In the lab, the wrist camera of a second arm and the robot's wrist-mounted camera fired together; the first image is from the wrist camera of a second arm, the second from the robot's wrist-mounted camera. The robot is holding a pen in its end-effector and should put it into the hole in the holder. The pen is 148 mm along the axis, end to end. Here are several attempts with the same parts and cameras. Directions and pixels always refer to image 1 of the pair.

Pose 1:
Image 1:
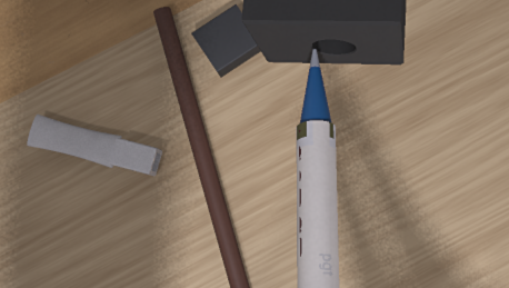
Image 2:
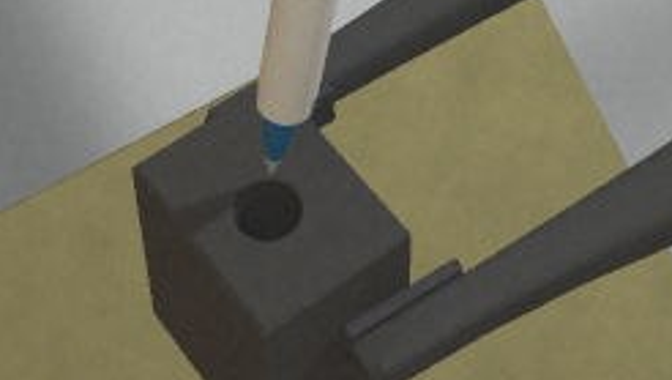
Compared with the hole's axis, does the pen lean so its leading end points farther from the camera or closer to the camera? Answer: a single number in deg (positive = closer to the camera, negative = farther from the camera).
-7
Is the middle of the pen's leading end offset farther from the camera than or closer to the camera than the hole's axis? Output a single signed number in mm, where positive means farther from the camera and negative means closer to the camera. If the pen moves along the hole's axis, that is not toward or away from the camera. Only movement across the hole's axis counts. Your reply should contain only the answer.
-3
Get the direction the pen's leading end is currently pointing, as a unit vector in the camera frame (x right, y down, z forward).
[-0.01, -0.94, 0.34]

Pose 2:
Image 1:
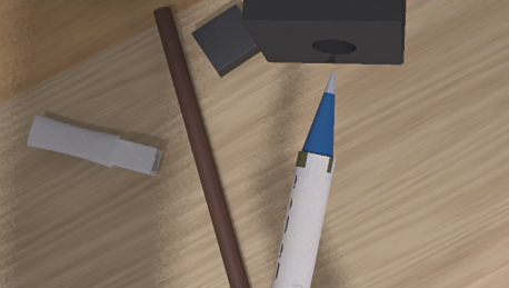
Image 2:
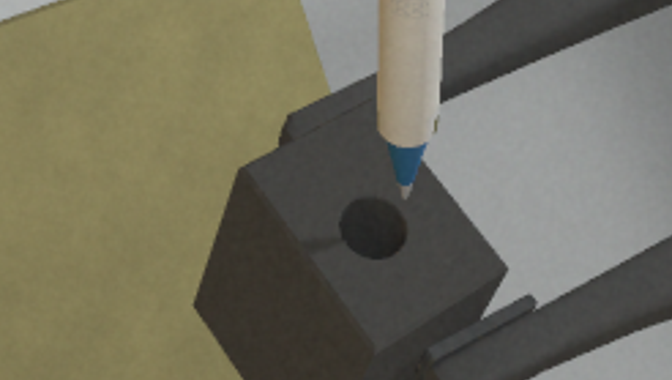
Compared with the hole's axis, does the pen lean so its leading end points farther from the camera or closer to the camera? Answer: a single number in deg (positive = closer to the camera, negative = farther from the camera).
11
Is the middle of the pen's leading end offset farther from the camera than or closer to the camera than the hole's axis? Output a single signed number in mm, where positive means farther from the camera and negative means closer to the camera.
-3
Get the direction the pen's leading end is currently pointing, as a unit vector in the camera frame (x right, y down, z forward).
[0.20, -0.98, 0.04]

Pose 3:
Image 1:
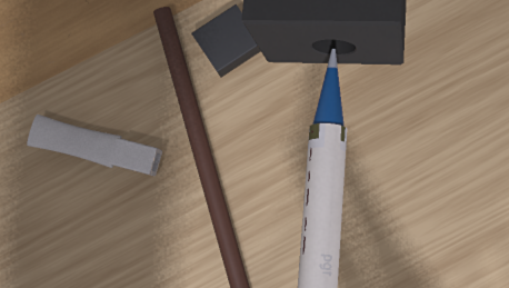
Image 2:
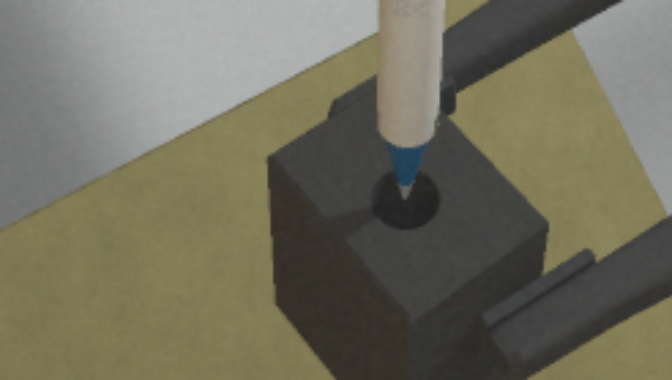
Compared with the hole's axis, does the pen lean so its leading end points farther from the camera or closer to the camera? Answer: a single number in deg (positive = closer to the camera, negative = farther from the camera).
0
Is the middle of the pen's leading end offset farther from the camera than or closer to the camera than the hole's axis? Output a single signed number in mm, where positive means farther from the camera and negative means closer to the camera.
0
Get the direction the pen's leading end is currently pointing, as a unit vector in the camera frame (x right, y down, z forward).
[0.07, -0.97, 0.23]
